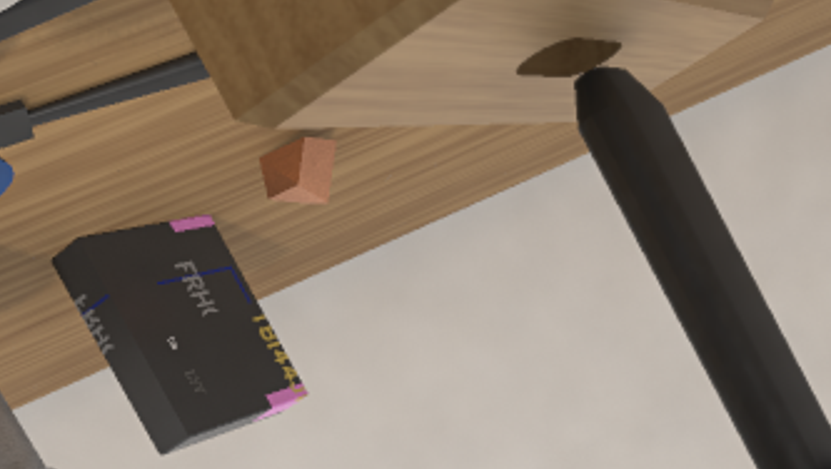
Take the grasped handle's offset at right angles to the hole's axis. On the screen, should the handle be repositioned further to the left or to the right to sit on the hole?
It should be repositioned further to the left.
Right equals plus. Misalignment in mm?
1.6 mm
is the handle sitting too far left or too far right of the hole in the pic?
too far right
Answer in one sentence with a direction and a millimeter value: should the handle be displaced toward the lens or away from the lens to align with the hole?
It should be displaced 4.3 mm toward the lens.
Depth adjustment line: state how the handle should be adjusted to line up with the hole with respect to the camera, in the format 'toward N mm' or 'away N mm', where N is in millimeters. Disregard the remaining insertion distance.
toward 4.3 mm
